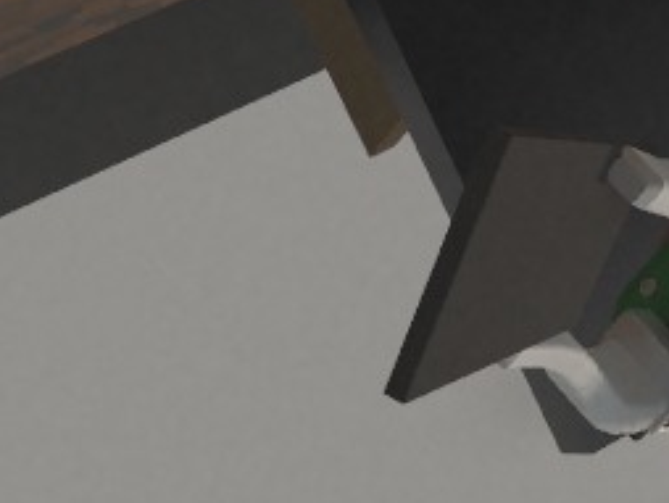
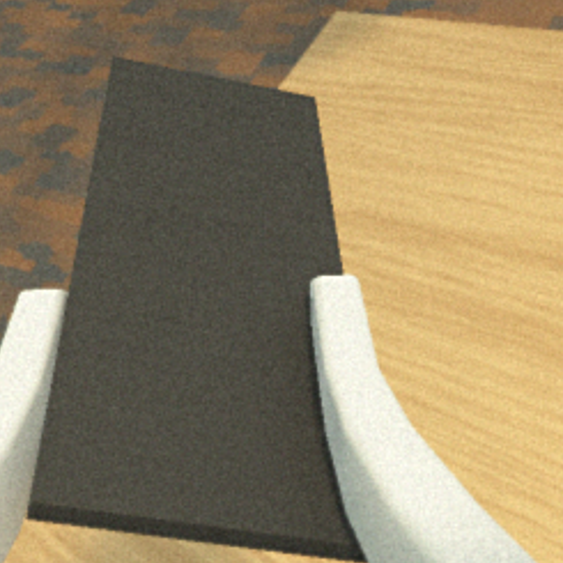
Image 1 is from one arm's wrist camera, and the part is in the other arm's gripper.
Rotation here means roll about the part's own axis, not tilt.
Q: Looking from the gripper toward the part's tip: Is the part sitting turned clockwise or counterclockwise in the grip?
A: clockwise
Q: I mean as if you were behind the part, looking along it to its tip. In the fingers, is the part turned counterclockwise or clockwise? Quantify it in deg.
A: 17 degrees clockwise
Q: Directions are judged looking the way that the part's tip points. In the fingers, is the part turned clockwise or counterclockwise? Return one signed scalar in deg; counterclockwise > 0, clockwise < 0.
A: -17
